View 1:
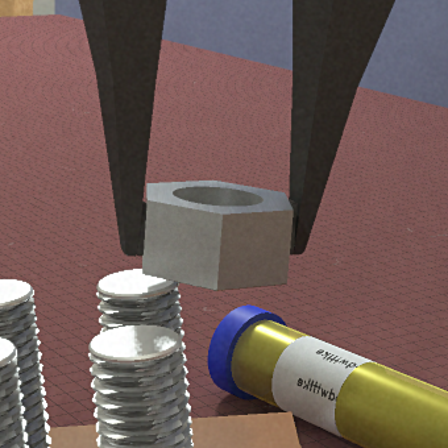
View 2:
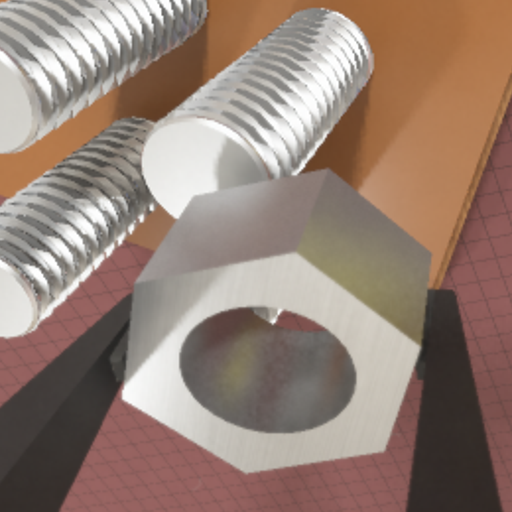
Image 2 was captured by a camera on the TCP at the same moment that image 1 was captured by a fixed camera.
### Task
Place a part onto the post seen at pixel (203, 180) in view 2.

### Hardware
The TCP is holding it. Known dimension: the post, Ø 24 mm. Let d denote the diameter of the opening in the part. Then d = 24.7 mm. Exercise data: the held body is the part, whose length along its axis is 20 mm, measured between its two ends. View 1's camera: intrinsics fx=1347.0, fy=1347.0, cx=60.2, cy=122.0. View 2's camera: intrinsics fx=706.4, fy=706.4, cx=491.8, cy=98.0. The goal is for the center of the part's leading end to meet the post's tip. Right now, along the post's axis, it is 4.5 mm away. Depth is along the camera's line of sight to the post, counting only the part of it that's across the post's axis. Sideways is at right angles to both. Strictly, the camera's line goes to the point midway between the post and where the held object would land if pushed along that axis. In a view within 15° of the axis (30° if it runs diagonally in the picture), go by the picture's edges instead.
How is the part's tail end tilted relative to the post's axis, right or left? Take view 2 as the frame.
right
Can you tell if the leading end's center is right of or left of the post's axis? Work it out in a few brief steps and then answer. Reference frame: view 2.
Leading end at [303, 276], post at [203, 180]
Gap along the axis ≈ 4.5 mm
Pushed straight on, it lands at [313, 258]
Its miss has a component of 135.8 px right
Scale that way ≈ 5.99 px/mm
Offset = 135.8 / 5.99 = 22.7 mm
=> right
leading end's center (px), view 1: [212, 268]
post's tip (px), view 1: [137, 281]
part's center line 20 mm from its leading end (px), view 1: [217, 197]
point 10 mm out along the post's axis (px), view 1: [133, 247]
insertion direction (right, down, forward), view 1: [0.10, 0.98, 0.19]
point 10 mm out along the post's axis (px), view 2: [169, 214]
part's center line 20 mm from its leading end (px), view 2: [269, 371]
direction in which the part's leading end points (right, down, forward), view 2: [0.00, -0.44, 0.90]
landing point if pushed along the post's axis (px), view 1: [213, 284]
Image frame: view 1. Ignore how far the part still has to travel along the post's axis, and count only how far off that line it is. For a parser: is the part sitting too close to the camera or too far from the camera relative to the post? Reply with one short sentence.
It is too close to the camera.
